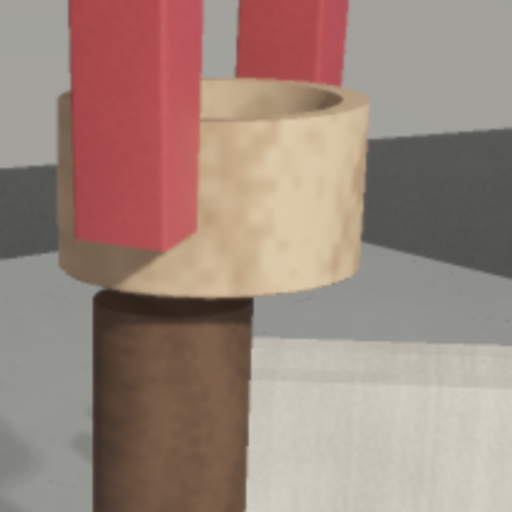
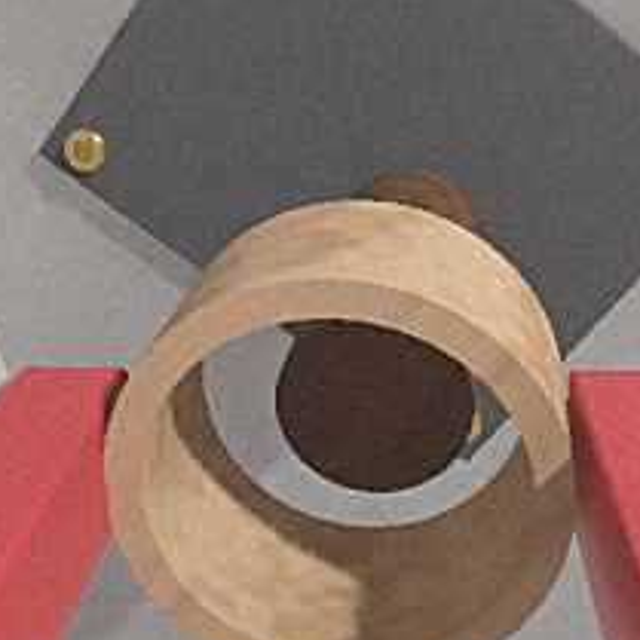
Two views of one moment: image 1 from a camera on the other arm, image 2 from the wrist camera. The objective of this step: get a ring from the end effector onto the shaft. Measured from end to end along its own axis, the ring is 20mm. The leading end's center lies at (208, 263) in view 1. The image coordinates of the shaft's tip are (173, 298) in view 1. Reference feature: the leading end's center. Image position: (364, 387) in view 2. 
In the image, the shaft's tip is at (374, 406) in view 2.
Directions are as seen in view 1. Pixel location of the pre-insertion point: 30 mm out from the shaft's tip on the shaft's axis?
(178, 46)
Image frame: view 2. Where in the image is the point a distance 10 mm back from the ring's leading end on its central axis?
(351, 439)
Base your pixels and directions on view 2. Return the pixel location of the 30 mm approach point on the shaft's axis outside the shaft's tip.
(333, 594)
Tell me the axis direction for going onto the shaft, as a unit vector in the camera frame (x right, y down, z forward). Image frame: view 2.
[0.07, -0.37, 0.93]
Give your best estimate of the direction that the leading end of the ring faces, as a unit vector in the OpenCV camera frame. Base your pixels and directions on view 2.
[0.07, -0.37, 0.93]
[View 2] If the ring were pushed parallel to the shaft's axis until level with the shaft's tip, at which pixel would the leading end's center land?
(369, 366)
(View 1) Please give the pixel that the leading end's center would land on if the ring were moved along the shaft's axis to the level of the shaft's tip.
(207, 300)
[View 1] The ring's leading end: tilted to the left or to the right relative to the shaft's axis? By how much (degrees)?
0°
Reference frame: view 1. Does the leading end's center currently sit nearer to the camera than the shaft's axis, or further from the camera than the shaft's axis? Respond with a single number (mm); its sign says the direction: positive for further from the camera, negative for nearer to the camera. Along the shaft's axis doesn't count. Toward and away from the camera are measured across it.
-1.3
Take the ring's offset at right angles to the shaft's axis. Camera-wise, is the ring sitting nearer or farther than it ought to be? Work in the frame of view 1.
nearer
